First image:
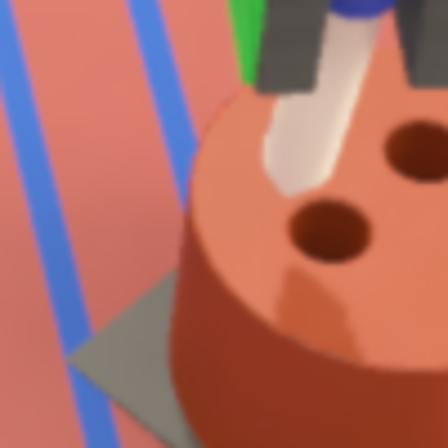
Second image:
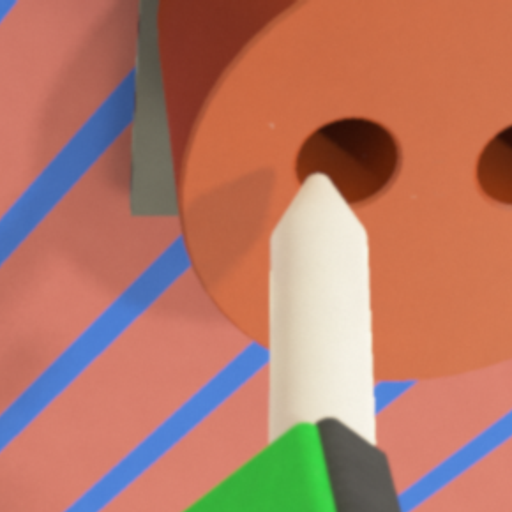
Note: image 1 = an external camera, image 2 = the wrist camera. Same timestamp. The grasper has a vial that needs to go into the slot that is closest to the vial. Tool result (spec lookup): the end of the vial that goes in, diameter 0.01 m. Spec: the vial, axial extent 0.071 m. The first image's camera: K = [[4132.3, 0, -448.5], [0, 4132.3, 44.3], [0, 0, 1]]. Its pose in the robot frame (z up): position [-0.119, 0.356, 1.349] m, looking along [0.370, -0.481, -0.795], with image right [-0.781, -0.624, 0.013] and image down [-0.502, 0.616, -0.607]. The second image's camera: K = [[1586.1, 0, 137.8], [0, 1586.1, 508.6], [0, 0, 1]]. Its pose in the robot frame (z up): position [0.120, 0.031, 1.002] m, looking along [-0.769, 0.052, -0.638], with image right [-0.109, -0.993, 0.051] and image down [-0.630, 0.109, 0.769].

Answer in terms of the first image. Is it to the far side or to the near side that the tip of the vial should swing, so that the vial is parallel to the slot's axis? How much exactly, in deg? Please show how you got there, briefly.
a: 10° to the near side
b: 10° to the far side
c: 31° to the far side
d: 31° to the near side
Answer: If it were straight, the vial would be seen about 39° from end-on
It's seen about 29° from end-on
Its back end leans 39 - 29 = 10° to the near side, so its tip points to the far side
So: a
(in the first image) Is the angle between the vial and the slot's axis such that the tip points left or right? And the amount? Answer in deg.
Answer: 4° left
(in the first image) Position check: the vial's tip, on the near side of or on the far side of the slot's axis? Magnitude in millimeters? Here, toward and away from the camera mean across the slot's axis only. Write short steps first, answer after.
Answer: The first image: tip at (288, 188), slot at (329, 229)
The second image: tip at (317, 182), slot at (347, 165)
Let g be the gap along the axis, d the offset away from the first image's camera, and s the offset to the right in the first image
s ≈ -6.8 mm
In the first image it looks 4.8 mm out along the axis: 0.62 g + 0.78 d + 0.01 s = 4.8
In the second image it looks -3.5 mm across the axis (right is positive): 0.97 d + 0.24 s = -3.5
Solving: g = 10.3 mm, d = -1.9 mm
So: 1.9 mm to the near side
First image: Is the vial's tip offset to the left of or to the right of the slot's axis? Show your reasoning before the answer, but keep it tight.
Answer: Tip at (288, 188), slot at (329, 229)
Gap along the axis ≈ 10.3 mm
Pushed straight in, it lands at (281, 232)
Its miss has a component of 47.7 px left
Scale that way ≈ 6.99 px/mm
Offset = 47.7 / 6.99 = 6.8 mm
So: Left
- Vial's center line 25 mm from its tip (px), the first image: (315, 103)
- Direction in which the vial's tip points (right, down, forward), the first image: [0.00, 0.50, 0.87]
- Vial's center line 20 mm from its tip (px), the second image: (319, 321)
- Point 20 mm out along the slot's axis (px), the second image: (374, 272)
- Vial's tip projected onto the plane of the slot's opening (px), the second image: (305, 130)
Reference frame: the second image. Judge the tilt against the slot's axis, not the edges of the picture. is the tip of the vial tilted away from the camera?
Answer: no
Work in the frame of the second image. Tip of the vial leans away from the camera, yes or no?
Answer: No
